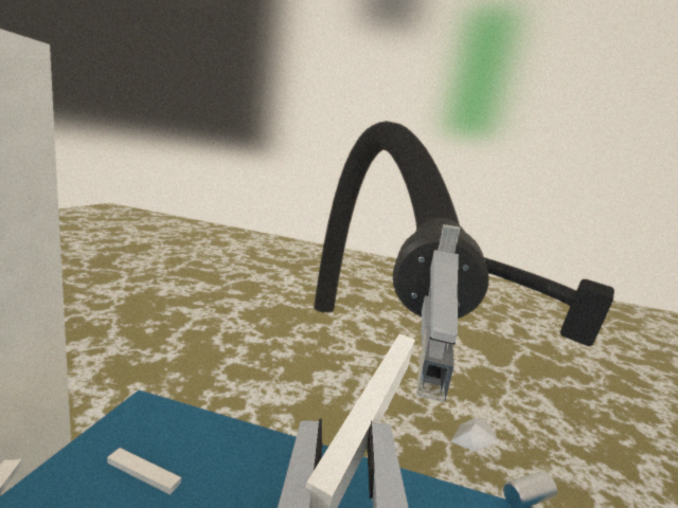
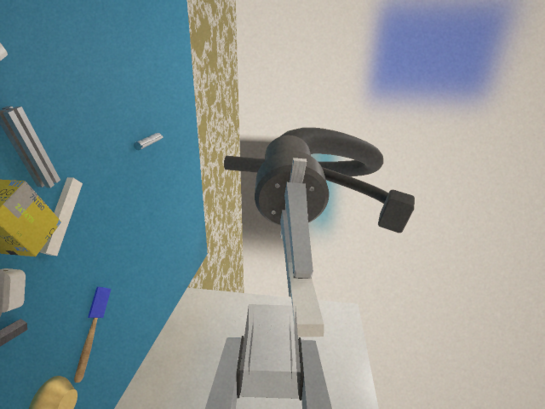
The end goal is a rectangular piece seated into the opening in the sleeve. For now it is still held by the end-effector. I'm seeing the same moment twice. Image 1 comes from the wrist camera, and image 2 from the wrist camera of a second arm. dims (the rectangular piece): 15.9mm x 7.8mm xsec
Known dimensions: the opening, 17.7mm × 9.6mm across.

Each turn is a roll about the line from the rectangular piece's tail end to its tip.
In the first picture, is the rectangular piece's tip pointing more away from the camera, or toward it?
Away
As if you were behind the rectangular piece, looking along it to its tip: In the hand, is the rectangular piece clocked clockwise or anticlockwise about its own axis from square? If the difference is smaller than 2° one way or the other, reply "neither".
Clockwise
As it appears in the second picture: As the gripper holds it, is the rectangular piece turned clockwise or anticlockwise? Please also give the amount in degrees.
9° anticlockwise
